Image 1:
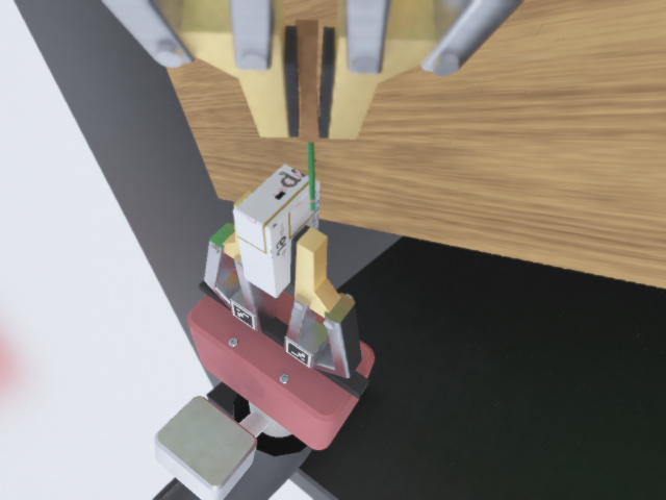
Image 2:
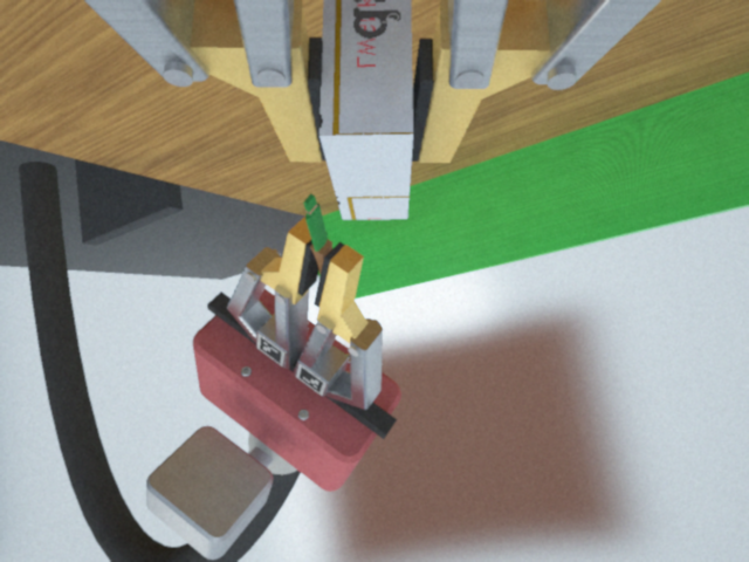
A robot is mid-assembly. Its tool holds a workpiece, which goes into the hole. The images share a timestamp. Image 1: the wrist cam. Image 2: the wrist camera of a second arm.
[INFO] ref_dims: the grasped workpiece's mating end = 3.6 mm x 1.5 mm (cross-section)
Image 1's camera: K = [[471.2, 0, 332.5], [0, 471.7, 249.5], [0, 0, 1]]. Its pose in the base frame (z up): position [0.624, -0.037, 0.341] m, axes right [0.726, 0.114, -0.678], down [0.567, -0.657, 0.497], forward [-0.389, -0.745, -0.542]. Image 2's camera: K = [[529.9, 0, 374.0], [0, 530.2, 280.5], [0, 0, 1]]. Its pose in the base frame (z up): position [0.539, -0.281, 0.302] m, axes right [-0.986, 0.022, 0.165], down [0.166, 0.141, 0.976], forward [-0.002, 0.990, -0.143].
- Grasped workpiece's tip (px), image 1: (312, 207)
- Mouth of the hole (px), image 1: (280, 195)
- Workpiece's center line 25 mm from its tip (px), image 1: (311, 152)
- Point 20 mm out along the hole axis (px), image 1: (277, 151)
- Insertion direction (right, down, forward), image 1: [-0.05, 0.61, 0.79]
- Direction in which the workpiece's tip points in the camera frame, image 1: [-0.01, 0.53, 0.85]
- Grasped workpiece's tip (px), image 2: (309, 198)
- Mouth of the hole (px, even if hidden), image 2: (371, 166)
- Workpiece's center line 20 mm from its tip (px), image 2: (317, 229)
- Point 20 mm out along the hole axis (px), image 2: (374, 196)
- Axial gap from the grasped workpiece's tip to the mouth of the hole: 9 mm
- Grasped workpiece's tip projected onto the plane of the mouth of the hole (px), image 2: (303, 184)
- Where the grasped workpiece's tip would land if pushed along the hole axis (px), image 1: (312, 226)
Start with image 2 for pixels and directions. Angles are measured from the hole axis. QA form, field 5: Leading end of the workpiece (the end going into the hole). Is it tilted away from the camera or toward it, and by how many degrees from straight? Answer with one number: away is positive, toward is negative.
5°
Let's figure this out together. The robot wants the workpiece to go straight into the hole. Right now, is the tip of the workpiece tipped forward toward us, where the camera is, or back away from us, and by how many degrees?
Back away from us, 5 degrees.
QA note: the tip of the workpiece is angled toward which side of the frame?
Right
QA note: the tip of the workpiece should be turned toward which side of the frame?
Left
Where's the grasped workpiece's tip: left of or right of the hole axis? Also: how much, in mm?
18 mm left
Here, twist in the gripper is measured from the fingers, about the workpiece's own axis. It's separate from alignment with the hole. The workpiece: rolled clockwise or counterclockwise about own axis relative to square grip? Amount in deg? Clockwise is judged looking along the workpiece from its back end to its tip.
0°
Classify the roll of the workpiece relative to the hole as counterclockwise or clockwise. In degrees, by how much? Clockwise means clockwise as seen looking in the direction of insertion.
35° counterclockwise
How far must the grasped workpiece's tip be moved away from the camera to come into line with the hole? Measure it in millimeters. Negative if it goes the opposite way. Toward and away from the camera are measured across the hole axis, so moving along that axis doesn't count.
1
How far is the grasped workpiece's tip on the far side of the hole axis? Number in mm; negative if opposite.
-1
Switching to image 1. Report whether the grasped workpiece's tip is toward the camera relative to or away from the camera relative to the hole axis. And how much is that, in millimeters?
14 mm toward
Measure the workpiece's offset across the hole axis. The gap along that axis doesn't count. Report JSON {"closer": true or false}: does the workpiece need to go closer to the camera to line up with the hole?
{"closer": false}
